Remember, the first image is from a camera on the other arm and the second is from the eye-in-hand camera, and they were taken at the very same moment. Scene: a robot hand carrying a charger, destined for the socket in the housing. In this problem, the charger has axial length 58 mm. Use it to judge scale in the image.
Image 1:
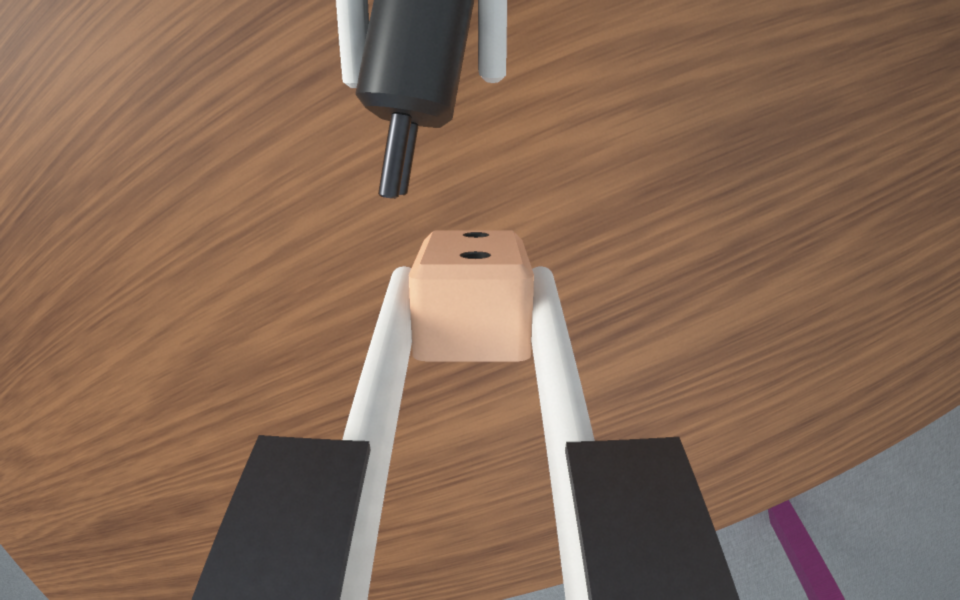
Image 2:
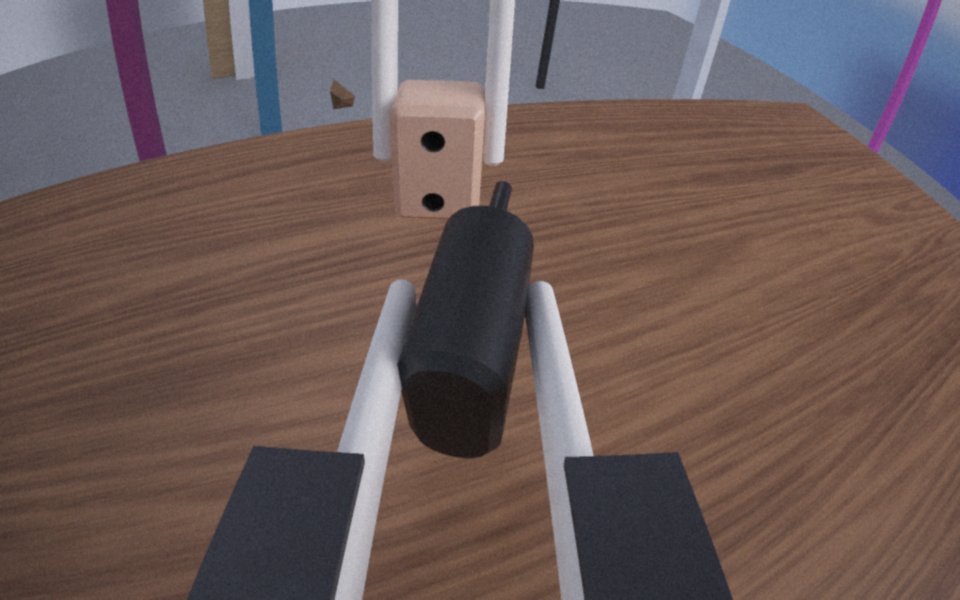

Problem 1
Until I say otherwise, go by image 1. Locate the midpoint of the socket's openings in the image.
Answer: (475, 244)

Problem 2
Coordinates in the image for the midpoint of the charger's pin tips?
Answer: (393, 195)

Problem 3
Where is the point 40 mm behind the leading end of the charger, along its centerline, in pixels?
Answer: (423, 24)

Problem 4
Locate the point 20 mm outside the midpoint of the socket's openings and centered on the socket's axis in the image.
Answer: (475, 152)

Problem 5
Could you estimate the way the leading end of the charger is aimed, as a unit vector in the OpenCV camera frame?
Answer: [-0.17, 0.96, 0.22]

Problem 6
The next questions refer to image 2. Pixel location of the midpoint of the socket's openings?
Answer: (432, 173)

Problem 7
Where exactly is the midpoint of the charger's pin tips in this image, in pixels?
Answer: (501, 215)

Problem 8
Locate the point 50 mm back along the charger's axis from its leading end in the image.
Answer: (459, 384)

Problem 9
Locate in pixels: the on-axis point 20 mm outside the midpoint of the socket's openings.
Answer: (425, 217)

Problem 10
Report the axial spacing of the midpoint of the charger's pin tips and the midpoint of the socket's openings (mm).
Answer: 10.0 mm

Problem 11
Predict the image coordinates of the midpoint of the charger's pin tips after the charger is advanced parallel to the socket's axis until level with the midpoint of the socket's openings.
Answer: (501, 193)

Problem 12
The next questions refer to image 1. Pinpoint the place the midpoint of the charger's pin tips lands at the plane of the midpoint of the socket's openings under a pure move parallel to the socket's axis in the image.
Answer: (395, 239)

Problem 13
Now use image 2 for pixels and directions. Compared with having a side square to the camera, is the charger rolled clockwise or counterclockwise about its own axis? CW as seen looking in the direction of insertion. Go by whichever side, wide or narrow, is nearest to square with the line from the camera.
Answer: Counterclockwise

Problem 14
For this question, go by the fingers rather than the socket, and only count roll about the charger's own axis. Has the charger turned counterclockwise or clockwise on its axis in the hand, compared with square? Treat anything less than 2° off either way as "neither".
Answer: neither

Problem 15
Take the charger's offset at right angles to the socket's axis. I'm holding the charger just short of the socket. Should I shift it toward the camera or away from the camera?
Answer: I should shift it toward the camera.

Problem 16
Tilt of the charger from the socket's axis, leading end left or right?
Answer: Right

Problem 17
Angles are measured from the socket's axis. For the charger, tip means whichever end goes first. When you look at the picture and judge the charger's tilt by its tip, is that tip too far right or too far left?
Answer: The tip is too far right.

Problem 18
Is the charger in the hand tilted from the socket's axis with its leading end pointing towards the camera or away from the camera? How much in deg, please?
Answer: Towards, 6.6°

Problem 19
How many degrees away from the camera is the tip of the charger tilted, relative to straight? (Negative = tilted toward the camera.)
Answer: -6.6°

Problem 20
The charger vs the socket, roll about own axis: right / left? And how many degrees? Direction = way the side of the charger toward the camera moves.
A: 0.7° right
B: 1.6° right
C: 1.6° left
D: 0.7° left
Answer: C

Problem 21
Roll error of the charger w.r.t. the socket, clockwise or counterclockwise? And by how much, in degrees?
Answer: Counterclockwise, 1.6°

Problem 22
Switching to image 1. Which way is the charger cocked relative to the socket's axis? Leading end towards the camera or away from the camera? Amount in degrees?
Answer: Towards, 5.5°
